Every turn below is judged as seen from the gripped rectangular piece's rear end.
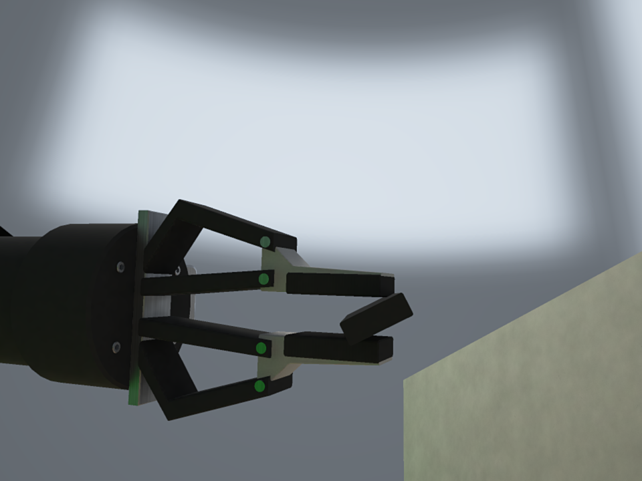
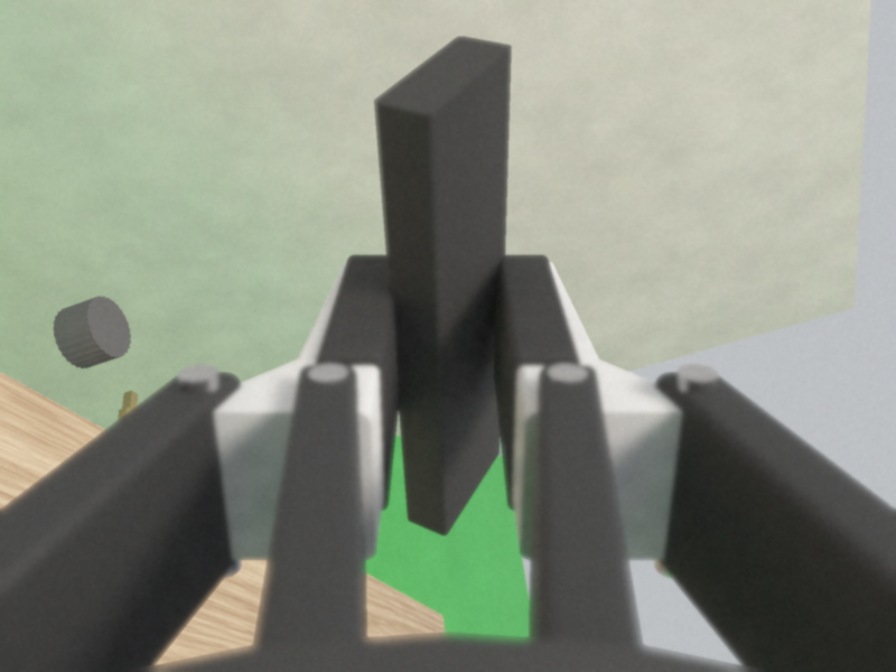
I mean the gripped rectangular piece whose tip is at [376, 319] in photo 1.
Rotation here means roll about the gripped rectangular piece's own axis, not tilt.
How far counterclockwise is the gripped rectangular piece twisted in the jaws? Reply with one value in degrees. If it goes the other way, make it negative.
-28
